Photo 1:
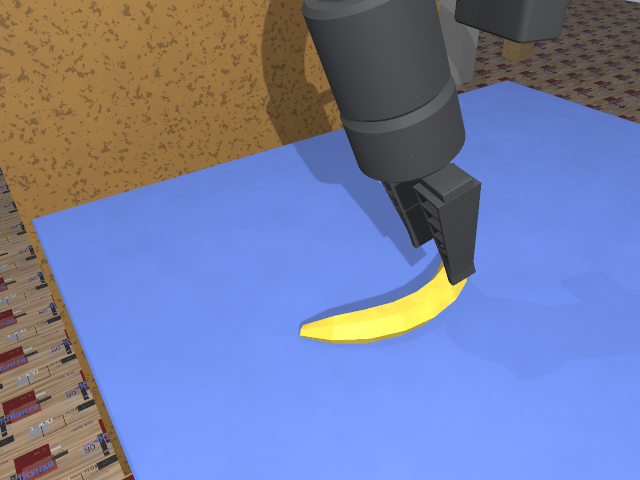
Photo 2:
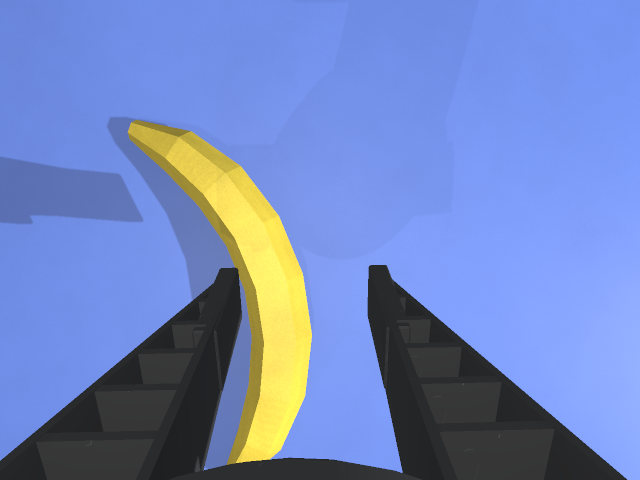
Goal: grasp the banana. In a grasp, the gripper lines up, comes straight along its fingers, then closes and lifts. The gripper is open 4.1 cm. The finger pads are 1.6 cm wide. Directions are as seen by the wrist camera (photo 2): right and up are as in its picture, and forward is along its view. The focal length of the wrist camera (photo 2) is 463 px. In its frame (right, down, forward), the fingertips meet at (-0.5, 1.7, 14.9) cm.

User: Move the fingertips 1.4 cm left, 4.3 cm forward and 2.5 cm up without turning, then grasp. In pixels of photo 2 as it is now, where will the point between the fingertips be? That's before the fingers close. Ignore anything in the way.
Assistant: (273, 220)

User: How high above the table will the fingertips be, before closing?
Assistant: 2.5 cm

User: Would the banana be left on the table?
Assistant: Yes.

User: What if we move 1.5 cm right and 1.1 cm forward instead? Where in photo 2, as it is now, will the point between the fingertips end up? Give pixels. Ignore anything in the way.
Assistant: (349, 288)

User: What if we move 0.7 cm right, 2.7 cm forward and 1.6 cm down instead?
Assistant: (324, 326)

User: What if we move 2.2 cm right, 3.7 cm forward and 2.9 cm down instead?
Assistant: (361, 352)

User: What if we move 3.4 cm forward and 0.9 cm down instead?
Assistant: (307, 305)
